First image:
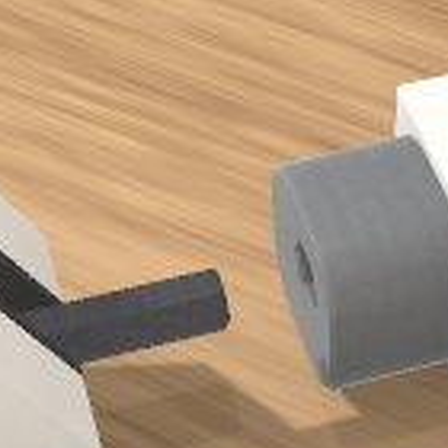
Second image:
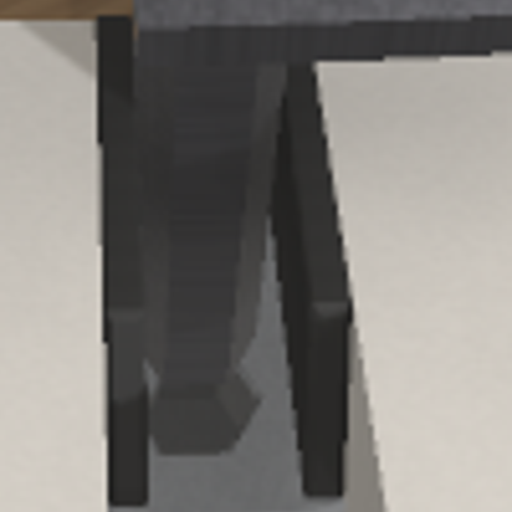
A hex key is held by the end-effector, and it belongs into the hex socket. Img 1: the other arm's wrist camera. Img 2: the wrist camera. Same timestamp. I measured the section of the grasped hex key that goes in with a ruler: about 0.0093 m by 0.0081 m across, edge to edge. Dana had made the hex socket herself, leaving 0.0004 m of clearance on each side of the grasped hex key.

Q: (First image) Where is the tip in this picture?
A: (223, 298)
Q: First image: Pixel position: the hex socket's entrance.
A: (306, 277)
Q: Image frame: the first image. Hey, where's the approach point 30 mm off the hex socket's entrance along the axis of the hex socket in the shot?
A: (96, 327)
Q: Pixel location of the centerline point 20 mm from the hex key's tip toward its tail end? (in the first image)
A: (81, 331)
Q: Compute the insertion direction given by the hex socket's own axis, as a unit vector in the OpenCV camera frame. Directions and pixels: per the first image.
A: [0.97, -0.23, 0.12]
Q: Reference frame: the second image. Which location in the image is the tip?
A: (193, 339)
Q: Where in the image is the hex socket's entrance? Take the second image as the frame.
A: (191, 398)
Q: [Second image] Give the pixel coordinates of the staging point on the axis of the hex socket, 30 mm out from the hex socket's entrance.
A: (200, 240)
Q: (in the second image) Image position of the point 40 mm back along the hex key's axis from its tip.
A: (209, 88)
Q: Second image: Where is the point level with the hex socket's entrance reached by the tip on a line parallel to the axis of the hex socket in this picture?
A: (190, 397)
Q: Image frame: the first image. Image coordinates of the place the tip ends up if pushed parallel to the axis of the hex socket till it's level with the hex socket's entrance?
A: (306, 278)
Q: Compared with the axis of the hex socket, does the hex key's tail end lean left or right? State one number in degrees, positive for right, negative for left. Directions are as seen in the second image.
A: 0.3
